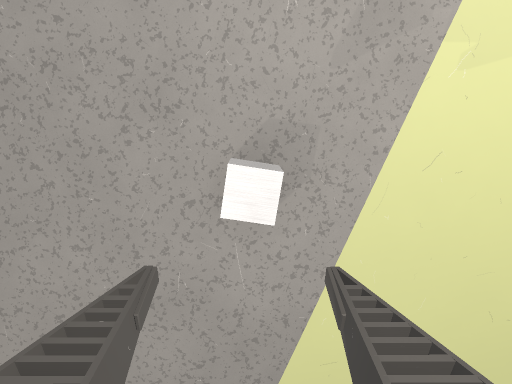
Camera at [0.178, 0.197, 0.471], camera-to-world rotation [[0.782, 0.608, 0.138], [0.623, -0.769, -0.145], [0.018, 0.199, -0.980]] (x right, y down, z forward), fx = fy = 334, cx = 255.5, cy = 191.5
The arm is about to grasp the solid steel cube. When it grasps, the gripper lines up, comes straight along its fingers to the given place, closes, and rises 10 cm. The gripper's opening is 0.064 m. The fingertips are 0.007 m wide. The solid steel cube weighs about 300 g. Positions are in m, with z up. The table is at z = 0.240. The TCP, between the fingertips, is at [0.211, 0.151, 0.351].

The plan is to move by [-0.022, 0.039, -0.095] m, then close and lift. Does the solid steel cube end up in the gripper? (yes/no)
no

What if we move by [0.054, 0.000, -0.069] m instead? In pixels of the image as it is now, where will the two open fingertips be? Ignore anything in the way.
[262, 274] and [366, 274]

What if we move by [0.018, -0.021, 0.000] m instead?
[163, 338] and [323, 338]

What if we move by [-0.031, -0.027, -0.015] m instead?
[70, 262] and [222, 262]

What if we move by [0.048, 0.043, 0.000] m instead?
[327, 263] and [491, 263]

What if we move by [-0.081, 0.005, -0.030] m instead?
[30, 126] and [178, 128]

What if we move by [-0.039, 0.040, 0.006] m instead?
[126, 126] and [319, 128]

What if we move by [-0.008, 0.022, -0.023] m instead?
[186, 203] and [332, 204]

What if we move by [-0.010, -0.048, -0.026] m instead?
[96, 310] and [231, 310]
